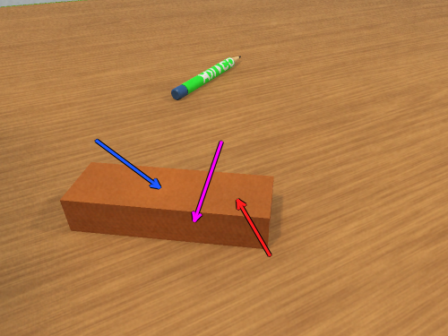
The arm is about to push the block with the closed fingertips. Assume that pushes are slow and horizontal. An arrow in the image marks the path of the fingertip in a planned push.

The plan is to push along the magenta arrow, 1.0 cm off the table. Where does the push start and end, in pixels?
From (221, 142) to (194, 220)

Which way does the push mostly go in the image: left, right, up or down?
down

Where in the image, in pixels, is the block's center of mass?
(174, 203)

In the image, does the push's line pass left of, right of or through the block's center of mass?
Right of it

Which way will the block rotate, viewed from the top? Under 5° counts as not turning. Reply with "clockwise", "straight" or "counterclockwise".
clockwise
